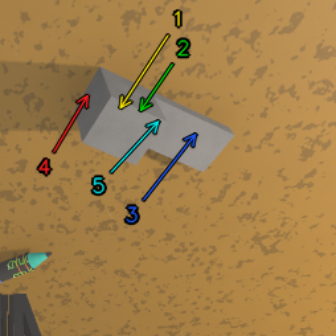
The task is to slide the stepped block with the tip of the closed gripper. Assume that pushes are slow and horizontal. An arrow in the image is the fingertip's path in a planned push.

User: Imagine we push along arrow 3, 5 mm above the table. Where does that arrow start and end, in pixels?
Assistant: From [143, 199] to [195, 134]

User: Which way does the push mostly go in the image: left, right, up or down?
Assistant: up

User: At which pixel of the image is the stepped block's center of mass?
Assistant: [136, 120]

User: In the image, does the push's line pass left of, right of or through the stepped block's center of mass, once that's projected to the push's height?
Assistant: Right of it

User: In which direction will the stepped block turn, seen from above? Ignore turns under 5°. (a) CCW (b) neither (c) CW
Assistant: a
